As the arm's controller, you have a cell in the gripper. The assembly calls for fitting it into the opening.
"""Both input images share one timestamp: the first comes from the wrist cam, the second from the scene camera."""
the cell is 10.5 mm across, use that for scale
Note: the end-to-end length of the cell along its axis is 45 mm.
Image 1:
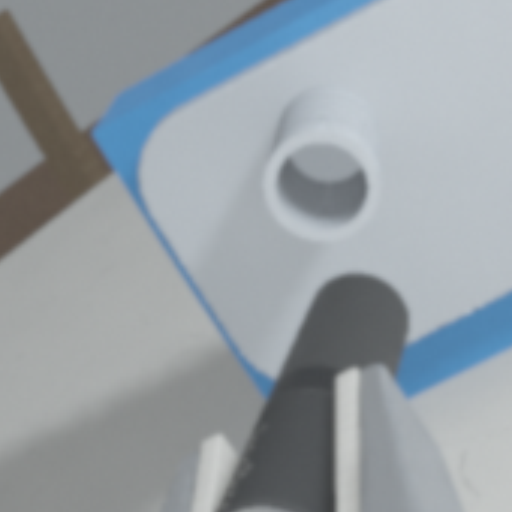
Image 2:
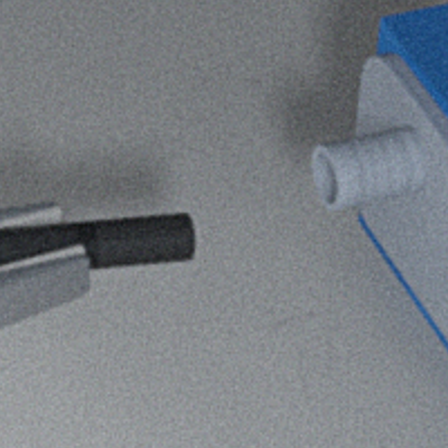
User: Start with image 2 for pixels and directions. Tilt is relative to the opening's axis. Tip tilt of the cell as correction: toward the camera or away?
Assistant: As correction, the tip should be tilted 3° away from the camera.
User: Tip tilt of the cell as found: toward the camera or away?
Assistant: As found, the tip is tilted 3° toward the camera.
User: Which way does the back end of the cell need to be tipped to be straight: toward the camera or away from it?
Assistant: The back end needs to be tipped toward the camera.
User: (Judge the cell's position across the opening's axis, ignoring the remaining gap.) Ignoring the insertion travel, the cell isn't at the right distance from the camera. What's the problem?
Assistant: It's too far from the camera.
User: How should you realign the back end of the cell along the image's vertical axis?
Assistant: Tilt it down
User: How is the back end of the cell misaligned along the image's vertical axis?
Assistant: Tilted up
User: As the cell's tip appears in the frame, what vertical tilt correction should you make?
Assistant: Tip tilted up
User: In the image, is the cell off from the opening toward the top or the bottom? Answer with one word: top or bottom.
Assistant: bottom
